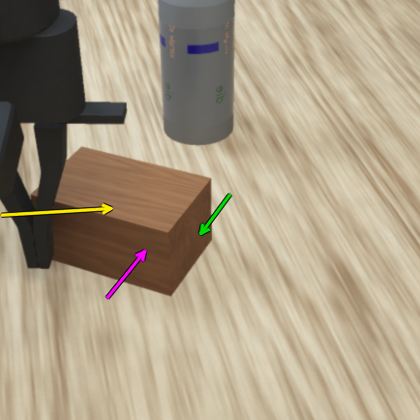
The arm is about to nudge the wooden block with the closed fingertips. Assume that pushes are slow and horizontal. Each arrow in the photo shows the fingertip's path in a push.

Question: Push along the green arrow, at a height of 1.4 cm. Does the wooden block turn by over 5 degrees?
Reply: Yes.
